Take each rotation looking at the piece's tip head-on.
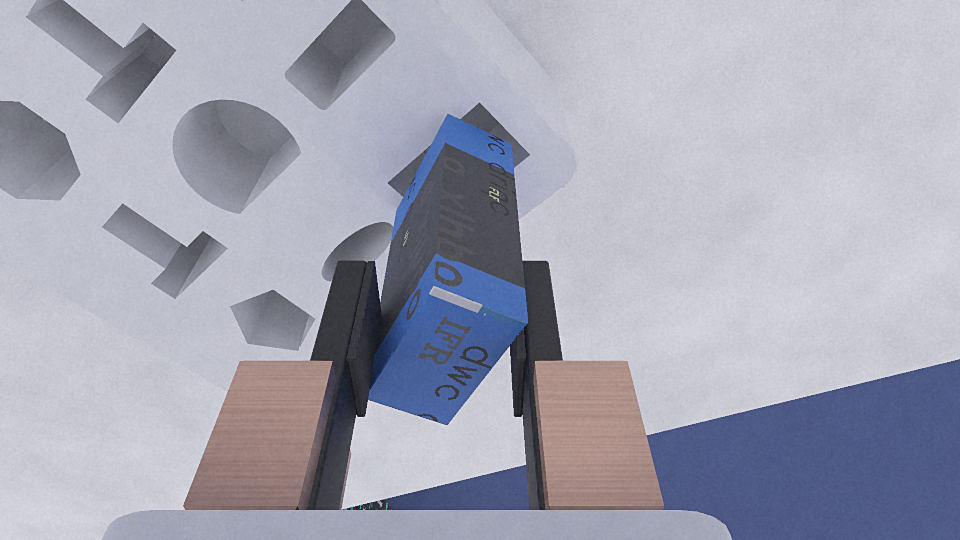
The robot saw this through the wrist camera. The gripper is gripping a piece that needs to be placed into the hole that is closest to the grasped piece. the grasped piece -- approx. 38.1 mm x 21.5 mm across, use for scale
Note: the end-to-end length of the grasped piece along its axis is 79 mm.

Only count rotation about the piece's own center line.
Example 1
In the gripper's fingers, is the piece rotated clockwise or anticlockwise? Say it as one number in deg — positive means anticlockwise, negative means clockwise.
+28
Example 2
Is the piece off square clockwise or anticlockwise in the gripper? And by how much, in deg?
Anticlockwise, 28°
